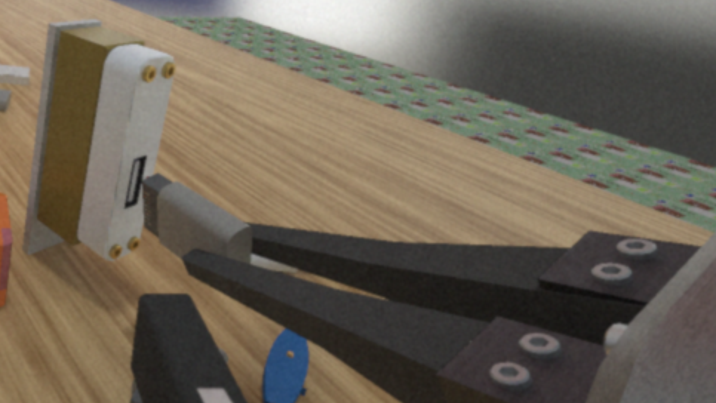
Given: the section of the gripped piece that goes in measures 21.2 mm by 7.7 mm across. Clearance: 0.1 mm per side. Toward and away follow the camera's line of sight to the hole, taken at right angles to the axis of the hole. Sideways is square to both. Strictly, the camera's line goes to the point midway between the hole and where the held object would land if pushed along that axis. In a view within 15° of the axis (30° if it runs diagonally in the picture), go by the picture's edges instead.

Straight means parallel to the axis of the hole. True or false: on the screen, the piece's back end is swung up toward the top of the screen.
False
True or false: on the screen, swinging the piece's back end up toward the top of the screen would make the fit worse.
False
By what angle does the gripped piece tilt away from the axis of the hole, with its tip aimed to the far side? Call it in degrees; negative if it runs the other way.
7
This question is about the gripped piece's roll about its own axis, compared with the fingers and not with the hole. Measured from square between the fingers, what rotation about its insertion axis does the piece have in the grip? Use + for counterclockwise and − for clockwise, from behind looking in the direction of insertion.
-6°
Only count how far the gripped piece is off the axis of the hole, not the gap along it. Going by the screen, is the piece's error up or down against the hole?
The error is down on the screen.
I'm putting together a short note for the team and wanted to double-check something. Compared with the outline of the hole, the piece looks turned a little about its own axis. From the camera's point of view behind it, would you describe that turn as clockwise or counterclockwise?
Counterclockwise
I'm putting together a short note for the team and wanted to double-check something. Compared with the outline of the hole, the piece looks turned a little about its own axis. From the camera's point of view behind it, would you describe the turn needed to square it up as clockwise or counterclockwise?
Clockwise
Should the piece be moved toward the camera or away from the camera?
away from the camera
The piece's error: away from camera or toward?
Toward the camera.
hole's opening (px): (135, 182)
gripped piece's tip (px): (150, 200)
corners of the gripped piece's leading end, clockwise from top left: (141, 180), (158, 171), (160, 219), (143, 228)
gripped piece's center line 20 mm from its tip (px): (193, 230)
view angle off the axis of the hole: 58 deg
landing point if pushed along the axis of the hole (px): (125, 185)
